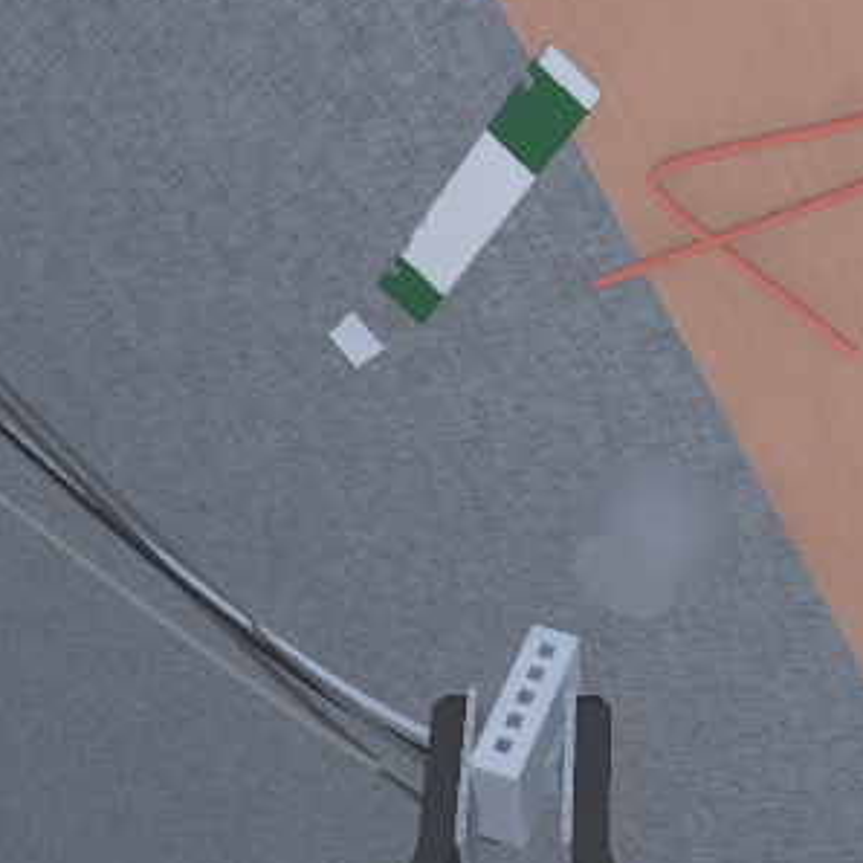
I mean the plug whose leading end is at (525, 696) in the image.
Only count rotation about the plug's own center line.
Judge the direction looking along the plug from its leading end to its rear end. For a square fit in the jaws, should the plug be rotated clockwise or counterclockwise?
Counterclockwise
